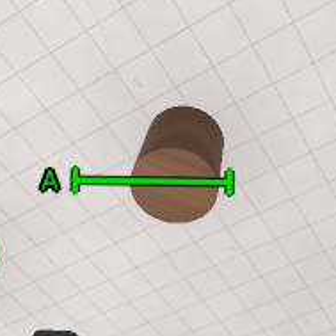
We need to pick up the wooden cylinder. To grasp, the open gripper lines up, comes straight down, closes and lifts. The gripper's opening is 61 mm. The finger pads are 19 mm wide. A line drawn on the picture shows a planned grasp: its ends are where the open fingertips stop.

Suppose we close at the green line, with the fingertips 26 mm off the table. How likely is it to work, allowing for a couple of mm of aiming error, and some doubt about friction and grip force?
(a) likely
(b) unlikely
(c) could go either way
a
